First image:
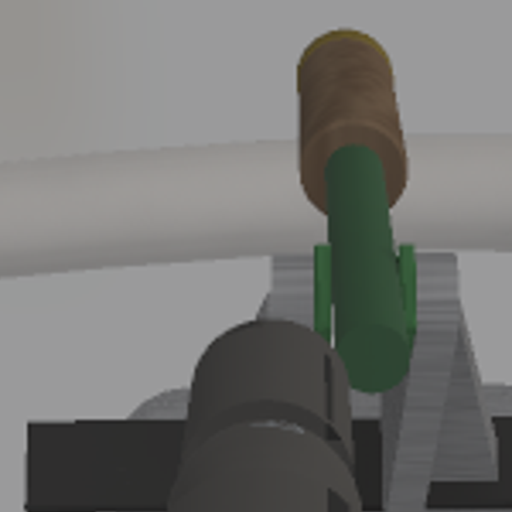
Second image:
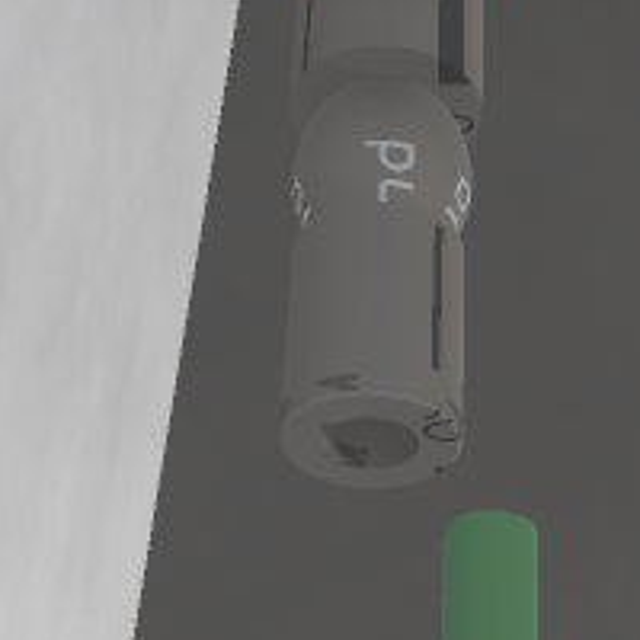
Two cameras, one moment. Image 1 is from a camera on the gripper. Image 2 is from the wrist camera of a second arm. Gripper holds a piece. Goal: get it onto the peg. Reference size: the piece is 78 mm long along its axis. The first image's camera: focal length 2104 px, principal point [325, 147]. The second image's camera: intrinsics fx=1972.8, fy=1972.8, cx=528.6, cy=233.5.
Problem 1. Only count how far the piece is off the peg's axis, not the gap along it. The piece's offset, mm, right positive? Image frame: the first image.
-9.7 mm

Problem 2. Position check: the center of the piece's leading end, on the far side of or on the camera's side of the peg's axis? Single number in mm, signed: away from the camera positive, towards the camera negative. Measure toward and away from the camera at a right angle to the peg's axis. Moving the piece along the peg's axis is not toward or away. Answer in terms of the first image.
-0.5
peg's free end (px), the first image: [372, 358]
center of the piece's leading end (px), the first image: [270, 391]
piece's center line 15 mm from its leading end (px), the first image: [267, 460]
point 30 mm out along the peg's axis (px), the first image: [386, 500]
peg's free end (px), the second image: [490, 533]
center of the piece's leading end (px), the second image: [370, 443]
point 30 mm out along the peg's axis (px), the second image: [495, 224]
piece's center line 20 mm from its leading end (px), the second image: [379, 244]
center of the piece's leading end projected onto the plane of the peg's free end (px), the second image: [365, 534]
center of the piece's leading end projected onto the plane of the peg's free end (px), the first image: [271, 357]
